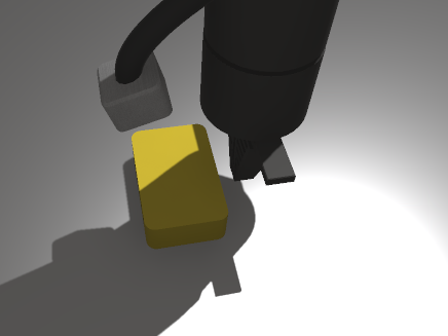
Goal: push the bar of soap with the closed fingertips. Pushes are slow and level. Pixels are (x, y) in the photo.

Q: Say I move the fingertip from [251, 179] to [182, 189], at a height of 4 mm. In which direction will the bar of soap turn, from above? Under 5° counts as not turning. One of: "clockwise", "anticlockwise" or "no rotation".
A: no rotation
